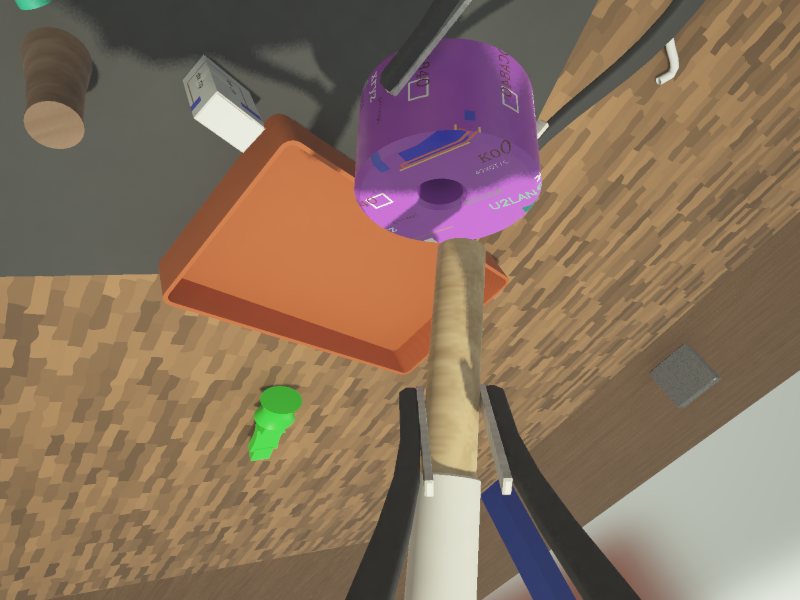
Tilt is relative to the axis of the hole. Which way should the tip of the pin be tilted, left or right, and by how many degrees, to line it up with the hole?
Left, 4 degrees

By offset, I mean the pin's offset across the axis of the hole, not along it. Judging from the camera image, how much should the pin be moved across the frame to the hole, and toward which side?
5.7 mm toward the left

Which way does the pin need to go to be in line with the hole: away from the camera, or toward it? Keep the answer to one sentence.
It needs to go away from the camera.

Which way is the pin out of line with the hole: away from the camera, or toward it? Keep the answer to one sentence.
It is out of line toward the camera.

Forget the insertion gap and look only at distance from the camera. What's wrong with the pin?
Too close to the camera.
